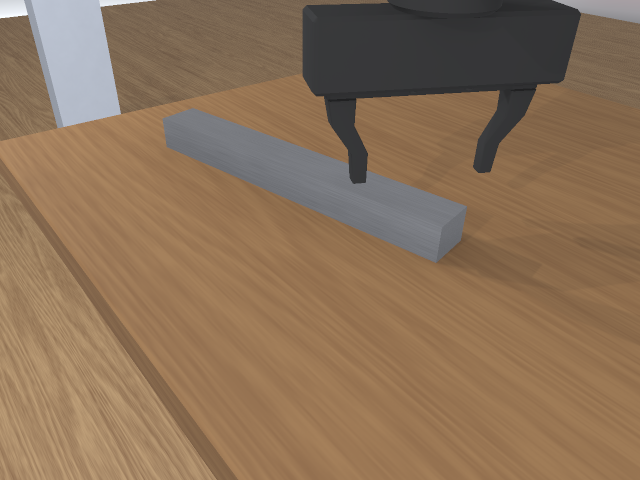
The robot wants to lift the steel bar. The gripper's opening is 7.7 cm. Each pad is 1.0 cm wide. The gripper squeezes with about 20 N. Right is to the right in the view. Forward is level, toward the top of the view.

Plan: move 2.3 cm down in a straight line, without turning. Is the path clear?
No.
